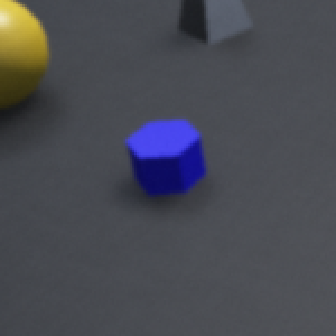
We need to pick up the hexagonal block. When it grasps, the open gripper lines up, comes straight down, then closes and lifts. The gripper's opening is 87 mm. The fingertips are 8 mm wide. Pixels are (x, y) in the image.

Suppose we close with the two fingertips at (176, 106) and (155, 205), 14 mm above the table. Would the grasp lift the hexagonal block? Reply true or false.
true
